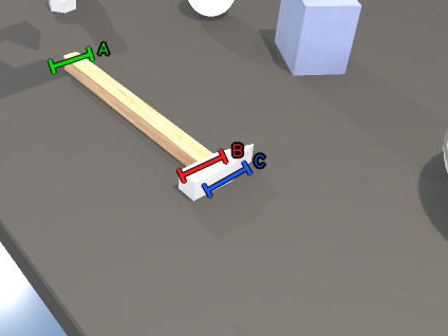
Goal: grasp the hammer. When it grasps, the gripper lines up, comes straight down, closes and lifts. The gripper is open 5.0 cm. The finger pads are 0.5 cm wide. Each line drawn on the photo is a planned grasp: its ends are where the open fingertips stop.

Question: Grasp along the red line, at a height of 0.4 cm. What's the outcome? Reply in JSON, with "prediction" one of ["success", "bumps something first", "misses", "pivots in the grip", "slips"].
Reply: {"prediction": "success"}
